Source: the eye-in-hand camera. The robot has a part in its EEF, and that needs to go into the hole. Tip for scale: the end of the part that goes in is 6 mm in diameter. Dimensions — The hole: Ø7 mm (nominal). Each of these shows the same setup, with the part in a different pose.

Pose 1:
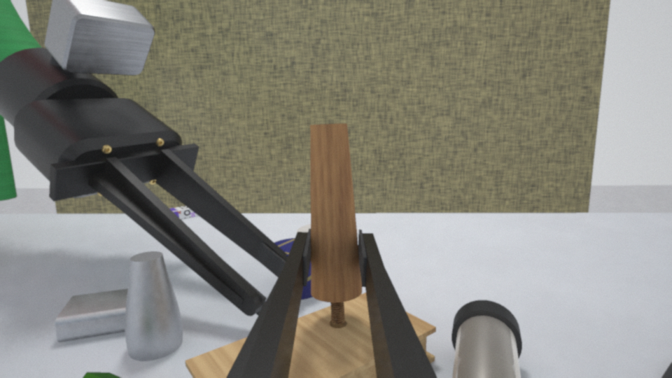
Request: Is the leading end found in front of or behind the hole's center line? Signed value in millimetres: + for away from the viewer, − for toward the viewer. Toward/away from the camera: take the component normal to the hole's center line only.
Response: 1
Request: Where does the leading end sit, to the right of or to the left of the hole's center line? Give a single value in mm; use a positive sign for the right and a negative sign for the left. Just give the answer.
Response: 0
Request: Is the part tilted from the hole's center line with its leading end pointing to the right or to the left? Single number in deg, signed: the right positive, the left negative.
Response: 1.8
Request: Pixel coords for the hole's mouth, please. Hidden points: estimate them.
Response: (338, 323)
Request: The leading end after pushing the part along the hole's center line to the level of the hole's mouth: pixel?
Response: (338, 321)

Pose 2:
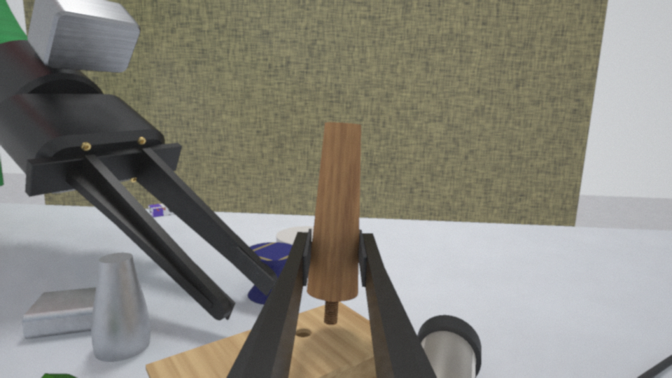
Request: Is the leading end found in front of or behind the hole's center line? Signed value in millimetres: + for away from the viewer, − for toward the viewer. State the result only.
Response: -1
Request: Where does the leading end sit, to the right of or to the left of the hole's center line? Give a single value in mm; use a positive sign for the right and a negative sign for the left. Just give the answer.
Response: 12
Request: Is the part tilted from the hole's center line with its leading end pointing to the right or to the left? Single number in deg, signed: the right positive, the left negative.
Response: -2.1
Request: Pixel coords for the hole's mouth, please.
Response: (303, 332)
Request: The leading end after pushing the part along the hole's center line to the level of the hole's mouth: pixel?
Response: (330, 334)

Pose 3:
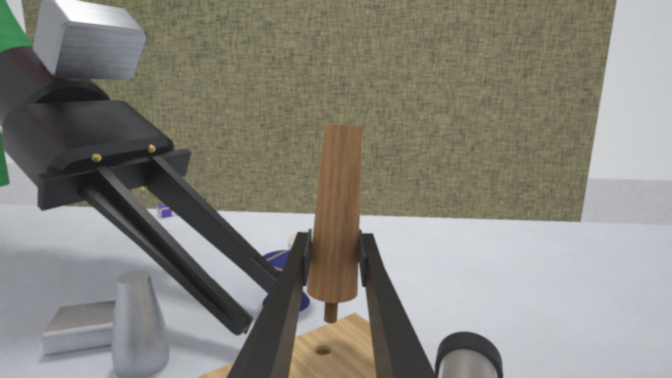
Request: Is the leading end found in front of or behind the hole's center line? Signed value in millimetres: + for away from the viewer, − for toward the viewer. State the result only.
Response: 4
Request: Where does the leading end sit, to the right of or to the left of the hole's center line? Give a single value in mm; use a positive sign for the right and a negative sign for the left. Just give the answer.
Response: 3
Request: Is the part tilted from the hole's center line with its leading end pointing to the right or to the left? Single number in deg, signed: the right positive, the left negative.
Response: -2.8
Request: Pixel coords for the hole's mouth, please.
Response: (323, 349)
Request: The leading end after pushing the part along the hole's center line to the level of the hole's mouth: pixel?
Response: (329, 344)

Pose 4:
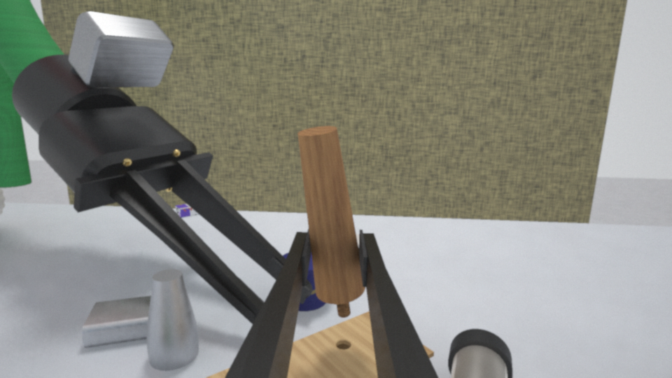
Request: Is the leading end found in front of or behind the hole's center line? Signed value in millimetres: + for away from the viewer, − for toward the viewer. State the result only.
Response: -1
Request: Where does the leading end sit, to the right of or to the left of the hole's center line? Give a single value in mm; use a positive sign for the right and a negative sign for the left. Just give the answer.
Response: 0
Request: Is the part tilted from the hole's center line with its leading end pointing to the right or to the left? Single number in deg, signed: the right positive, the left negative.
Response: 8.1
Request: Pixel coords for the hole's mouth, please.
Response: (343, 344)
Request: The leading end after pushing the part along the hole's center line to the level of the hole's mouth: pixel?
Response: (343, 346)
